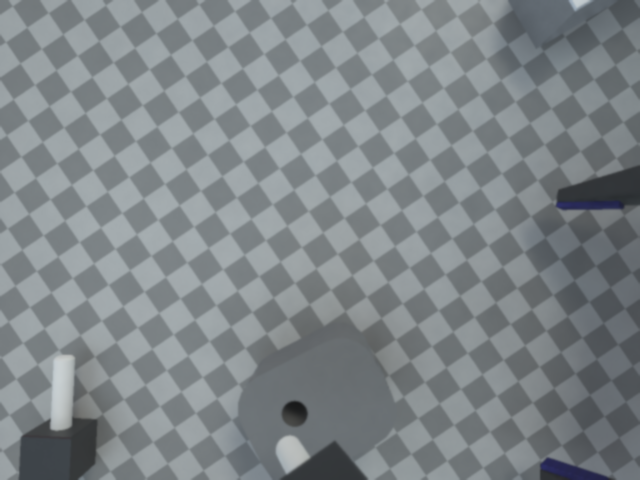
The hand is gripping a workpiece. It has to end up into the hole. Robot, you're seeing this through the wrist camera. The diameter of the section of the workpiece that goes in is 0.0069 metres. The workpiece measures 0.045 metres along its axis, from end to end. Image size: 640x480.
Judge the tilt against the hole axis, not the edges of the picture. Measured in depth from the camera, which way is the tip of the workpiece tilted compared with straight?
Away from the camera

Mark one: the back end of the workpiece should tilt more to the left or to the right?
left

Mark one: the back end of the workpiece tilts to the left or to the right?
right

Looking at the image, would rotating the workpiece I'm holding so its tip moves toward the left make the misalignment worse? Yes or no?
Yes
